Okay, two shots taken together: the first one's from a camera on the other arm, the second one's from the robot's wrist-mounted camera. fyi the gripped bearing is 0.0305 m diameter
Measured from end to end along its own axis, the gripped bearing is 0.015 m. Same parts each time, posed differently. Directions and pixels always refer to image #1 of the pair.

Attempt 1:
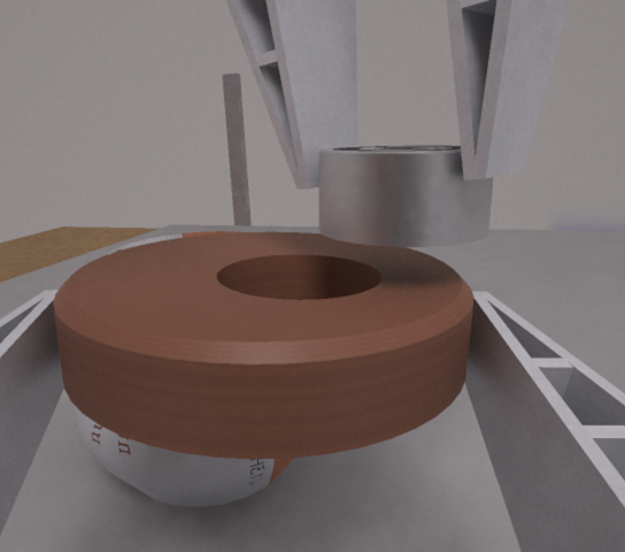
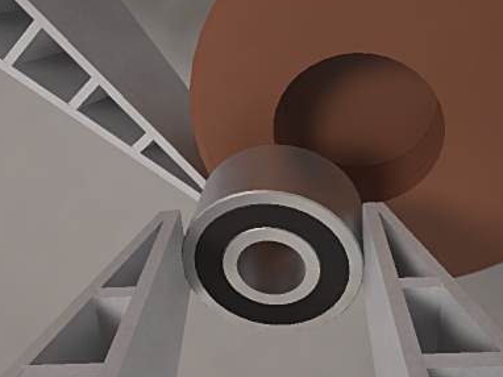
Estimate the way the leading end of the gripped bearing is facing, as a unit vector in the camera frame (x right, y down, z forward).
[0.02, 0.97, 0.26]

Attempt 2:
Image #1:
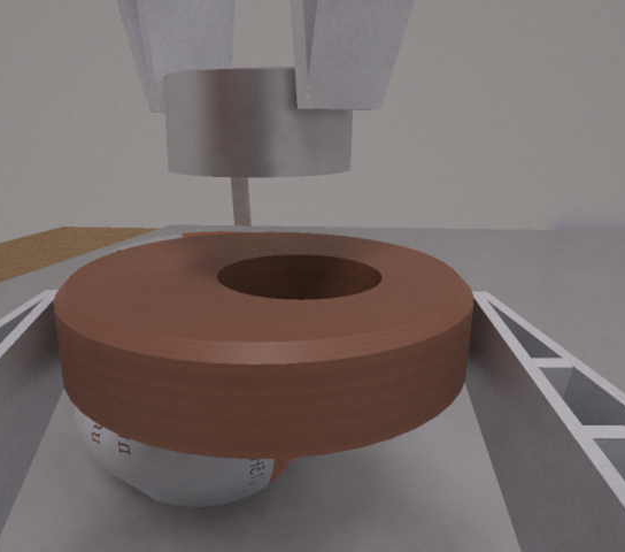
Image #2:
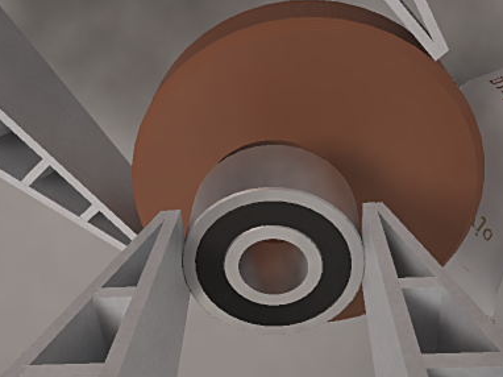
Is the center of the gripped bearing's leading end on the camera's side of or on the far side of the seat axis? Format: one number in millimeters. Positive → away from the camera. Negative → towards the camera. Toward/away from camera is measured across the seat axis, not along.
-6.3
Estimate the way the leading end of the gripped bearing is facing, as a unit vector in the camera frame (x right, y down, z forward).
[0.00, 0.96, 0.27]

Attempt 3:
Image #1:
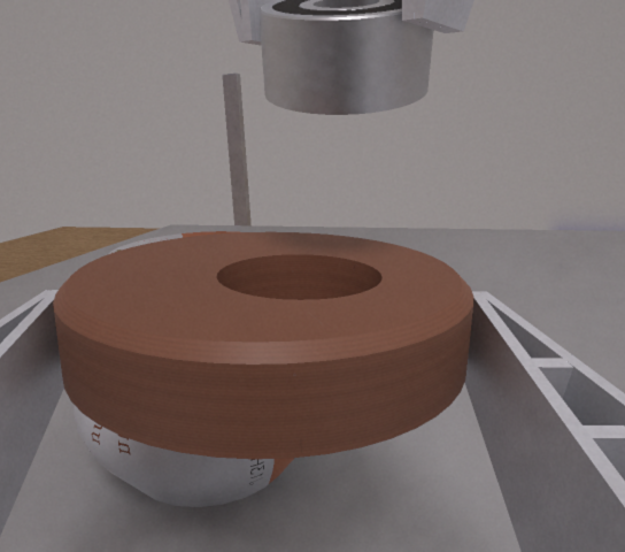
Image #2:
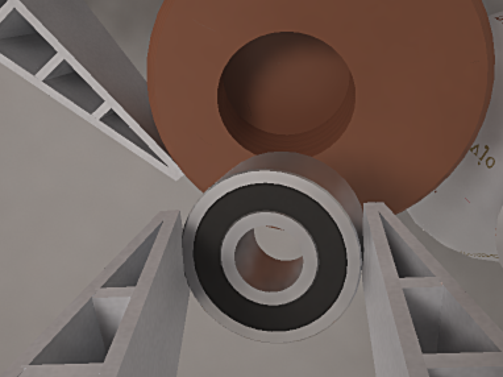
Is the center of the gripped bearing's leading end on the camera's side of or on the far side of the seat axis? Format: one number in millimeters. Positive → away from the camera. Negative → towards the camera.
9.8
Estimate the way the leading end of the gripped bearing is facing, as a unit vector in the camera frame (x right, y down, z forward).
[0.06, 0.83, 0.56]

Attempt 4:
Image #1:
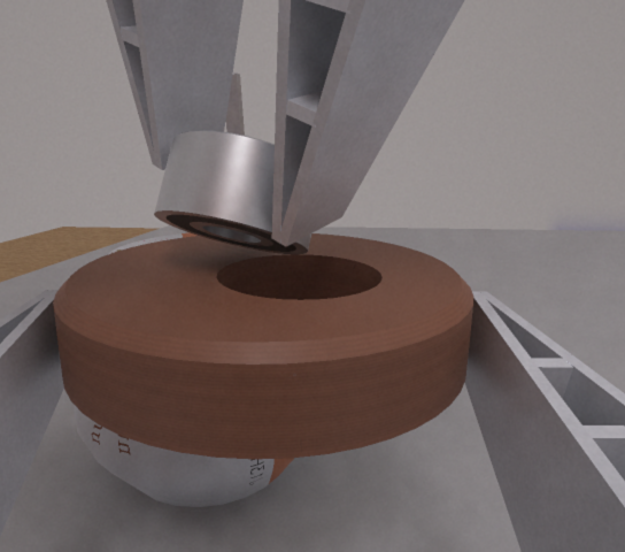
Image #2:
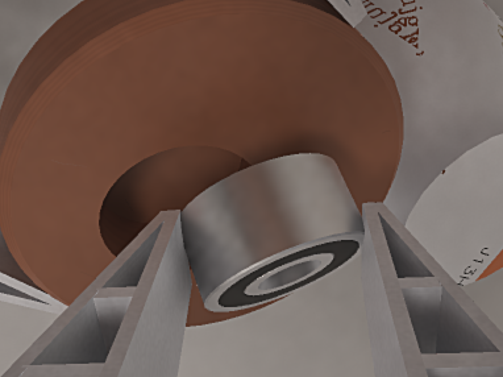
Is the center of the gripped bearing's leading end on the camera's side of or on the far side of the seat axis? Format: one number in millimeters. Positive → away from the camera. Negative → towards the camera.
4.7
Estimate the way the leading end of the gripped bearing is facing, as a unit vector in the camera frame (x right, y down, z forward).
[-0.22, 0.97, -0.09]

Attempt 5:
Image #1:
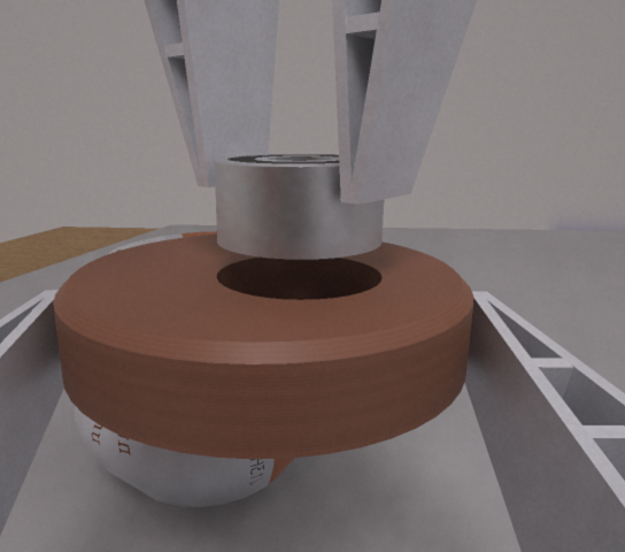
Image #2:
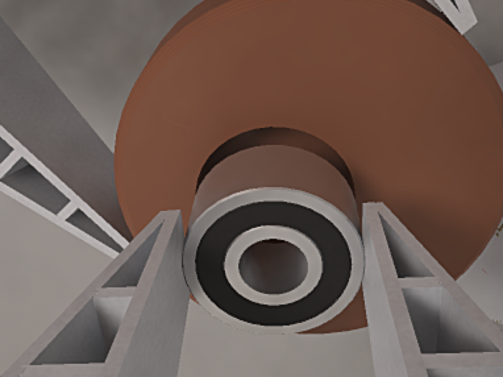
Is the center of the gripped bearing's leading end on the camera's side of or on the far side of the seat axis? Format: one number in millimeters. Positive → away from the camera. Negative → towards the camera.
0.0
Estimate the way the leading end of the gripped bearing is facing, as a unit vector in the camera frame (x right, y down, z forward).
[0.00, 0.96, 0.27]
